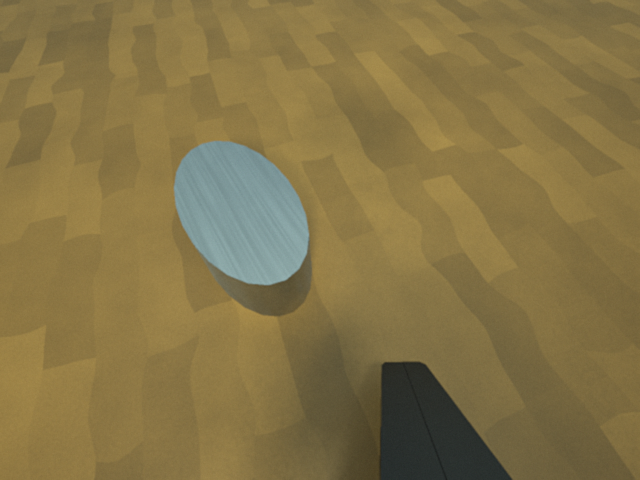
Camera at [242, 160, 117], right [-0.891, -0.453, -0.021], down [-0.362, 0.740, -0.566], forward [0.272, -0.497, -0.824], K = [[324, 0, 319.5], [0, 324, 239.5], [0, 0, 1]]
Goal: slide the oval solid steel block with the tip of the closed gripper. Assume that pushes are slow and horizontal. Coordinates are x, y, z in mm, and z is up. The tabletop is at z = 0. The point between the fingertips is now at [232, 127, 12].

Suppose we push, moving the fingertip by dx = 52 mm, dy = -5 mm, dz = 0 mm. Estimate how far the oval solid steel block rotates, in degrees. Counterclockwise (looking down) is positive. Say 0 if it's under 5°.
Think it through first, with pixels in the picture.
The push goes from [401, 366] to [269, 285].
In the picture, it goes mostly left.
The center of mass is at [245, 222].
The push's line passes below the center of mass.
Pushing left, below the center of mass, turns it clockwise.
Answer: -9

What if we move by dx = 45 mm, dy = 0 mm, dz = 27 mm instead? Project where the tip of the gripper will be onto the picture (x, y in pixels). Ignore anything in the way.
[265, 267]

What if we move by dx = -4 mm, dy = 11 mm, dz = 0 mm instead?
[401, 407]

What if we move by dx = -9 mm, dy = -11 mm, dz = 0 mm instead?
[441, 346]

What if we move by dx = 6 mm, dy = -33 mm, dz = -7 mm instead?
[412, 282]

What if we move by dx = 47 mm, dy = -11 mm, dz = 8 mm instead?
[286, 266]

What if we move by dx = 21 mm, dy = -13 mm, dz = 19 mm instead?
[361, 278]

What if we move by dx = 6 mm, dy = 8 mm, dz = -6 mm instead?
[370, 386]
